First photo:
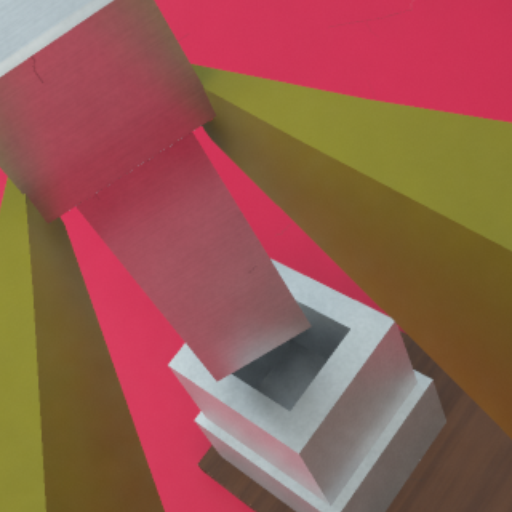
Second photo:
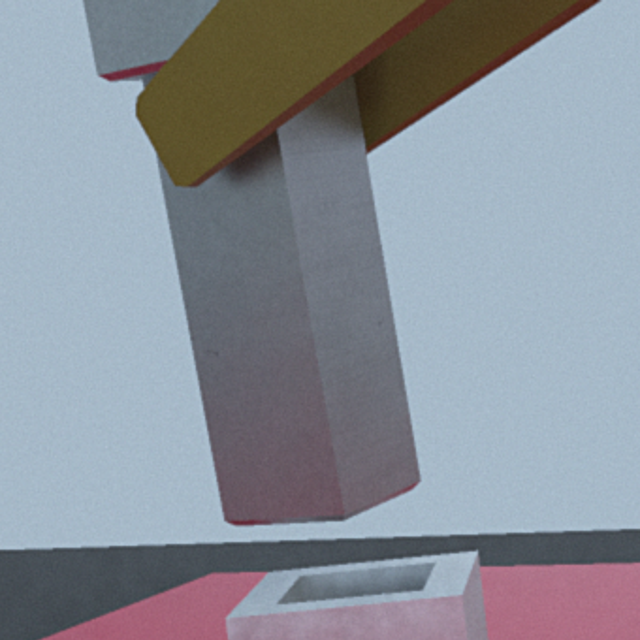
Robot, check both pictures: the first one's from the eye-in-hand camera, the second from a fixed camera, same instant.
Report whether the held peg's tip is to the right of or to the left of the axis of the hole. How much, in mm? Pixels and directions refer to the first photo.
3.5 mm left
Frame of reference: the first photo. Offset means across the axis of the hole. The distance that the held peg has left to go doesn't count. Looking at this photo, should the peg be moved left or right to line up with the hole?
It should be moved right.
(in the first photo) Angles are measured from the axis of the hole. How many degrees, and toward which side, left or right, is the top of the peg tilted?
3.1 degrees, left
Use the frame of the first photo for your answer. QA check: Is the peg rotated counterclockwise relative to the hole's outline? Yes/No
No
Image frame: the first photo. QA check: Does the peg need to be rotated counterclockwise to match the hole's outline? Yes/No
Yes
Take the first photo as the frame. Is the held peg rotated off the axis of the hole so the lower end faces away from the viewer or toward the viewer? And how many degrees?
1.1 degrees toward
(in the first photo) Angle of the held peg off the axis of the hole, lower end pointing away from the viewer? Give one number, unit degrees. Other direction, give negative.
-1.1
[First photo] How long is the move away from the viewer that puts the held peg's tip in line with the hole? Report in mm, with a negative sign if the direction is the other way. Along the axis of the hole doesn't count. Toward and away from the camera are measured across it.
-1.4
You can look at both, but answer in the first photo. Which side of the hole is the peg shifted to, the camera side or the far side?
The far side, 1.4 mm.
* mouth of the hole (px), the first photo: (276, 343)
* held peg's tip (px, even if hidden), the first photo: (240, 317)
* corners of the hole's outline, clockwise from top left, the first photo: (263, 283), (351, 328), (290, 411), (205, 357)
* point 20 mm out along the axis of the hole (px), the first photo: (247, 290)
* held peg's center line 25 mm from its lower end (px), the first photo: (190, 246)
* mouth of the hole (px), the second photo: (358, 582)
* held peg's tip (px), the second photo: (325, 508)
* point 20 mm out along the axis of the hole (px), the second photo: (341, 439)
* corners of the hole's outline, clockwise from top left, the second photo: (300, 575), (436, 562), (423, 590), (275, 605)
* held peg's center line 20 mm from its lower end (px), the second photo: (299, 363)
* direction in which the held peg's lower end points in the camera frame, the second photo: [0.16, 0.98, 0.15]
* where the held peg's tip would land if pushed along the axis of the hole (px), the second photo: (335, 588)
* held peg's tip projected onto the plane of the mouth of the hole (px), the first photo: (256, 345)
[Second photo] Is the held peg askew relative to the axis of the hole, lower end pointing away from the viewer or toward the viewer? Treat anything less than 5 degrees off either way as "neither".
neither
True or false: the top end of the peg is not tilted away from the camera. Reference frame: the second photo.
True
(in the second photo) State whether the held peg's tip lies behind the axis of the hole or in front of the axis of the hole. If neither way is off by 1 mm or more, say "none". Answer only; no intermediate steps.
in front
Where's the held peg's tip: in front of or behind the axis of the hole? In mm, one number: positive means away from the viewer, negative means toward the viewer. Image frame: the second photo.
-1.9
